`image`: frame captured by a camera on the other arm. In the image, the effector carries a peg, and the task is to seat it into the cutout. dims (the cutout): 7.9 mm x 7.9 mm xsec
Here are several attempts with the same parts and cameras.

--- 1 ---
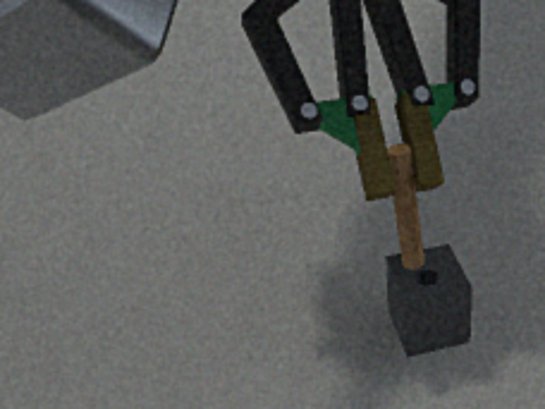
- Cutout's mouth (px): (426, 277)

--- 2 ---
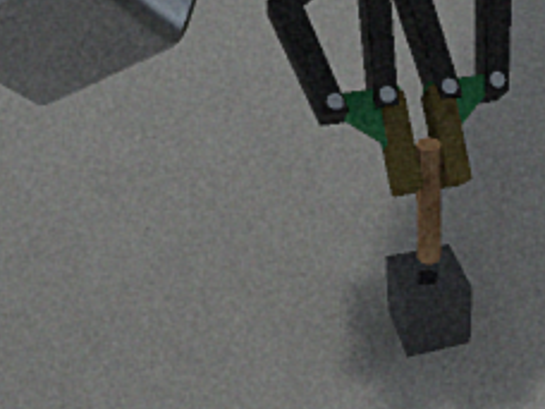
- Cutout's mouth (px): (426, 277)

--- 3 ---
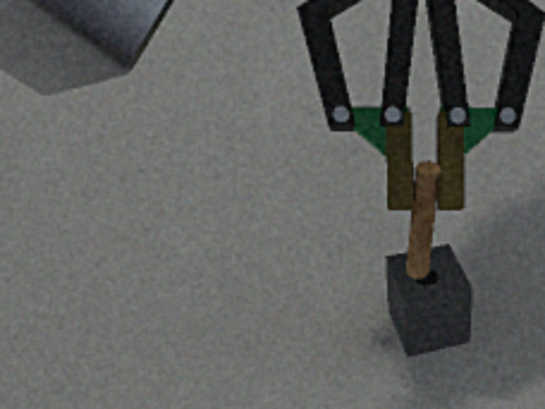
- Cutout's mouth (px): (426, 277)

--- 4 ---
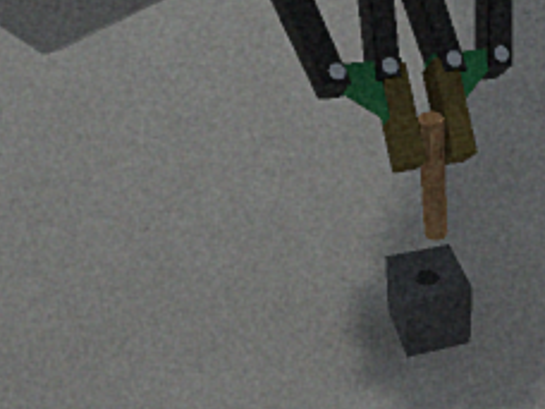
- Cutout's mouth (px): (426, 277)
